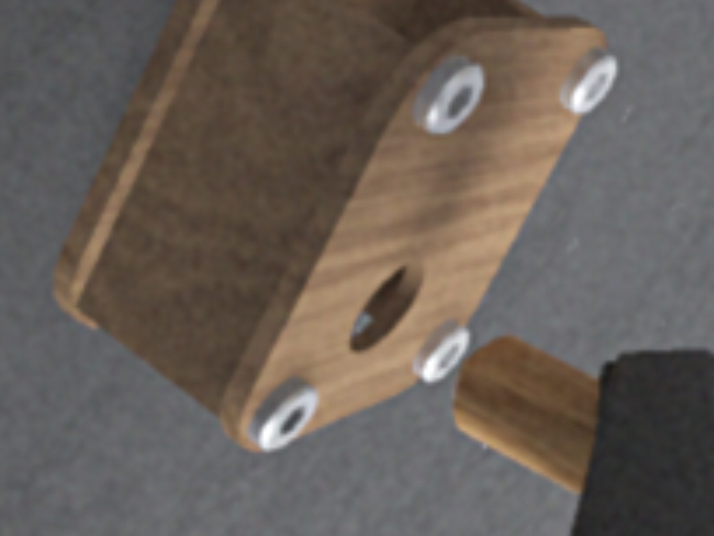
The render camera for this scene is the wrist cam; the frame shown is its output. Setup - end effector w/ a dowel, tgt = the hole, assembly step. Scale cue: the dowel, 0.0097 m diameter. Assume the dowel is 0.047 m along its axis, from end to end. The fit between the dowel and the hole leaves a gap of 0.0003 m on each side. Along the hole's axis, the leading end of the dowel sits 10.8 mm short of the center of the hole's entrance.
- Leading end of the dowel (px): (477, 376)
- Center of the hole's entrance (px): (388, 307)
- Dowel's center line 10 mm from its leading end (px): (559, 420)
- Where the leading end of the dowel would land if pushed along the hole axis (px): (387, 311)
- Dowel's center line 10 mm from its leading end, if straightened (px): (563, 439)
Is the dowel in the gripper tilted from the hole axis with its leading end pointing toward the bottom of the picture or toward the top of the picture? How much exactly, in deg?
7° down
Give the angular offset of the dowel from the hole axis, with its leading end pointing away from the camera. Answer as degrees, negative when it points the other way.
19
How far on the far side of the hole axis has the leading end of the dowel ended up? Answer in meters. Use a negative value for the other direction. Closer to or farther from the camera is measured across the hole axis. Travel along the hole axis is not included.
0.0006
